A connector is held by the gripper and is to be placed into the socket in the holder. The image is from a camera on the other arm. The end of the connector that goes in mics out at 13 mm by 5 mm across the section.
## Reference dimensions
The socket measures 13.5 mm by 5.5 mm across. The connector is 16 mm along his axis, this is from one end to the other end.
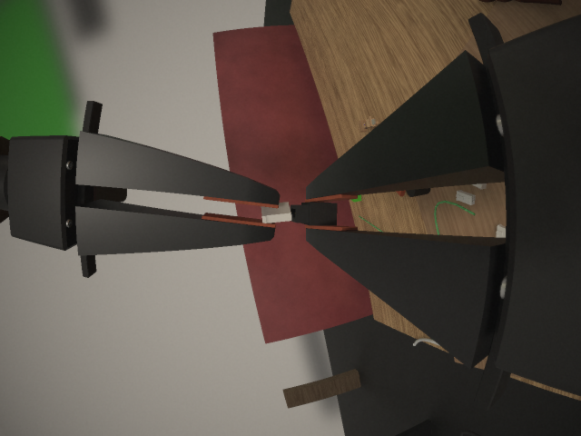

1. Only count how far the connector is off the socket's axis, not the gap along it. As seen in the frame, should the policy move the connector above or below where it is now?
Below
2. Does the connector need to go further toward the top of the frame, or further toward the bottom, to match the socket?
Further toward the bottom
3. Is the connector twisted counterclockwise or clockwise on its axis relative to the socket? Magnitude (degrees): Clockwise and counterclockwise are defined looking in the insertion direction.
clockwise, 29 deg
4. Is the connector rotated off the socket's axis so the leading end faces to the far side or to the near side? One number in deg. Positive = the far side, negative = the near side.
-5
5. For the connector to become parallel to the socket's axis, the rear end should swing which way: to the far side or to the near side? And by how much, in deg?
near side, 5 deg
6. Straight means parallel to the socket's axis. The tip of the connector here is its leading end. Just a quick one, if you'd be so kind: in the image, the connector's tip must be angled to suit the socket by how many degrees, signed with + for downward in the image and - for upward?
+7°
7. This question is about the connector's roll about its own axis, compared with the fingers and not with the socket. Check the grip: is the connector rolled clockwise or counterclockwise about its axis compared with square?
clockwise
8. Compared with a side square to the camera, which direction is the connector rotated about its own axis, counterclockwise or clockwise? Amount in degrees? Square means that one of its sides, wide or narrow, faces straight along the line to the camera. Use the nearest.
clockwise, 31 deg
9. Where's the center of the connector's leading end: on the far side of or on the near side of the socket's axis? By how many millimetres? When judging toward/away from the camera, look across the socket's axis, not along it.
Can't tell exactly from this view: somewhere between 15 mm to the near side and 2 mm to the near side. A closer look or another angle would help.
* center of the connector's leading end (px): (290, 210)
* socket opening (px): (292, 213)
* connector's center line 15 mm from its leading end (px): (263, 213)
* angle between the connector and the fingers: 13 deg
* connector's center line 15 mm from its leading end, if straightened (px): (263, 210)
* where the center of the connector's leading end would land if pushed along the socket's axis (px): (295, 211)
